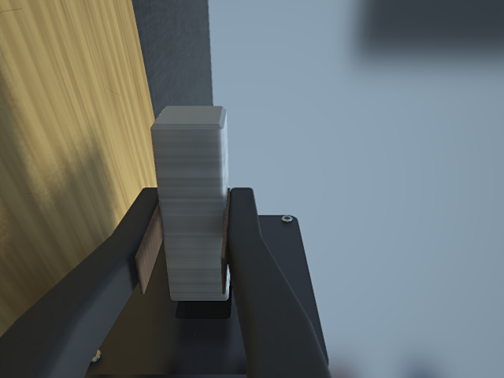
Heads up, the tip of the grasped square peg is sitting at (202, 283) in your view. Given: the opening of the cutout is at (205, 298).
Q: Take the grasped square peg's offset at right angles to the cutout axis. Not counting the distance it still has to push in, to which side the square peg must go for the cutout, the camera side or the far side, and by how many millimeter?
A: To the far side, 2.1 mm.
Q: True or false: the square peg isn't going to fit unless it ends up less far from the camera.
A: False
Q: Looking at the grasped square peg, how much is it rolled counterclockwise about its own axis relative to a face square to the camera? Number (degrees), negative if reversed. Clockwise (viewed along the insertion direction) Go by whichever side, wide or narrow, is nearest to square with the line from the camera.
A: -9
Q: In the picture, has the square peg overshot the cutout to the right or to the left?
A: It has overshot to the left.
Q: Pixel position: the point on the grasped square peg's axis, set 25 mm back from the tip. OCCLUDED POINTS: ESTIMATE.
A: (198, 223)
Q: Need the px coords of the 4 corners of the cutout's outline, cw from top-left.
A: (182, 280), (232, 280), (230, 318), (174, 318)
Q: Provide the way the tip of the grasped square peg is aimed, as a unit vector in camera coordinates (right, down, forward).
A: [0.00, 0.89, 0.45]
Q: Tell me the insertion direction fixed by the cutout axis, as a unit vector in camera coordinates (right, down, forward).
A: [0.00, 0.89, 0.45]
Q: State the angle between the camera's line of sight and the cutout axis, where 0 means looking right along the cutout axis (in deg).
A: 47°
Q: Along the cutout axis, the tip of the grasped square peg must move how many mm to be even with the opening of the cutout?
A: 9.1 mm
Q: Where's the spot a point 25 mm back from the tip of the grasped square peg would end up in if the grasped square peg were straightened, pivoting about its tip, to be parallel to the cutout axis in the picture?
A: (198, 223)
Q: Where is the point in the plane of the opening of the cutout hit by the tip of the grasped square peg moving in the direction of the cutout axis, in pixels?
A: (203, 302)
